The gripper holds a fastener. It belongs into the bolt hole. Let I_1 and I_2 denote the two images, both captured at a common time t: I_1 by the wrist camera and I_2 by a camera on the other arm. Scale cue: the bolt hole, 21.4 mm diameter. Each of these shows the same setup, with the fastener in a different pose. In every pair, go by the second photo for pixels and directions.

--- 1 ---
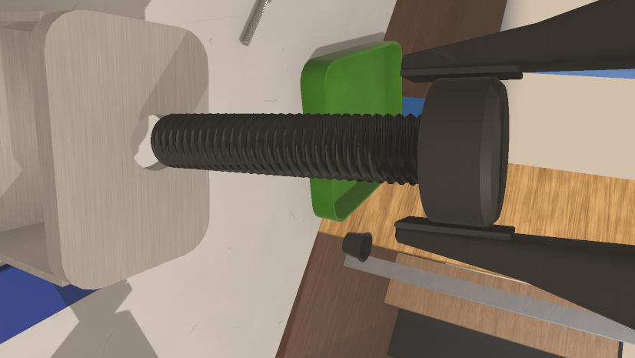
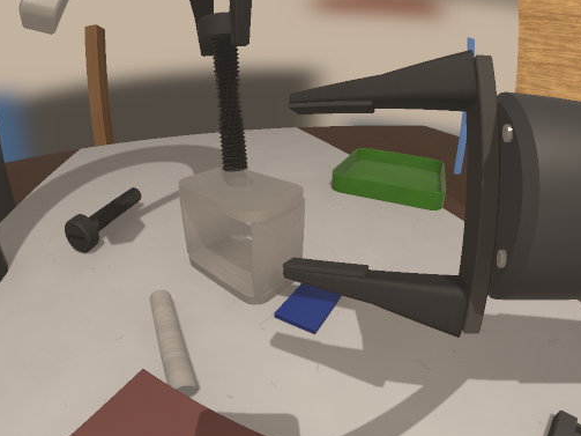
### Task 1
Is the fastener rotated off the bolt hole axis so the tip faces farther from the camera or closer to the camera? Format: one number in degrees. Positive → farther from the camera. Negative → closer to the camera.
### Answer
-5
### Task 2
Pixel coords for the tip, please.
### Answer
(235, 168)

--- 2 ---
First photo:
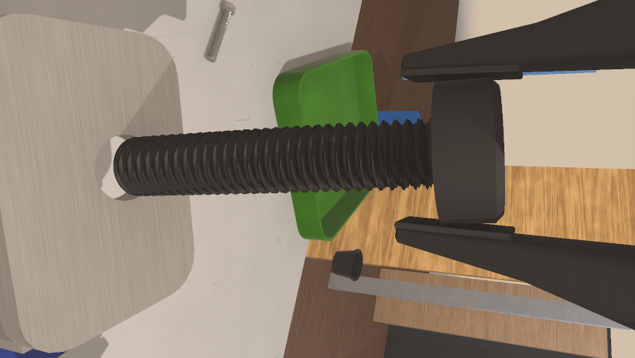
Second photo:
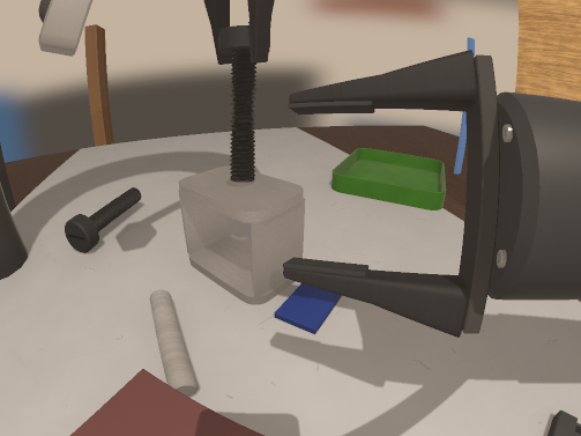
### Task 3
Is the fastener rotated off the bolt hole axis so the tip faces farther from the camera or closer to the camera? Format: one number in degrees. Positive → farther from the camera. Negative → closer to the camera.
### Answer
-6
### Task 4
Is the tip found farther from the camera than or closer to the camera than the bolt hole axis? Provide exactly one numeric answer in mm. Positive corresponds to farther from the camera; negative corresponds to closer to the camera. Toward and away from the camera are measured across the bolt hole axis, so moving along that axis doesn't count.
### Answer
1.7
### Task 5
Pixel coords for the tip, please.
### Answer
(242, 179)
